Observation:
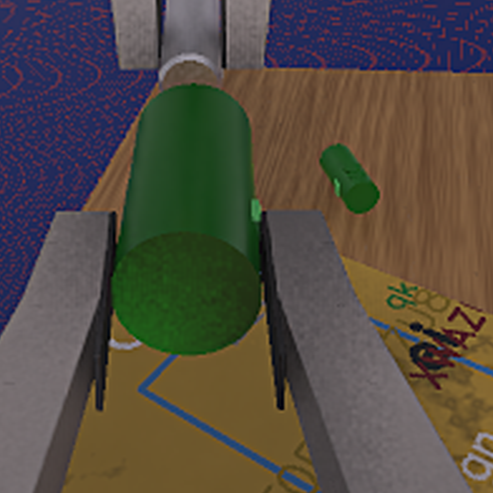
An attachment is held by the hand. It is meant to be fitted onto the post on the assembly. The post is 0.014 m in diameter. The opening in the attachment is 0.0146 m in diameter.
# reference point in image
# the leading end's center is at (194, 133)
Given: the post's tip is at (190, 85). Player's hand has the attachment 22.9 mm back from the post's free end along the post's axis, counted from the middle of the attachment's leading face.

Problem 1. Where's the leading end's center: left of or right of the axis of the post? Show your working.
Leading end at (194, 133), post at (190, 85)
Gap along the axis ≈ 22.9 mm
Pushed straight on, it lands at (195, 78)
Its miss has a component of 5.2 px right
Scale that way ≈ 4.66 px/mm
Offset = 5.2 / 4.66 = 1.1 mm
Answer: Right
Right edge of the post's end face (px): (217, 86)
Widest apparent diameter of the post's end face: 55 px
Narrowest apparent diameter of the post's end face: 49 px
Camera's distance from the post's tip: 20.0 cm
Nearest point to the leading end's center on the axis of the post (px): (188, 141)
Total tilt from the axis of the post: 1 deg
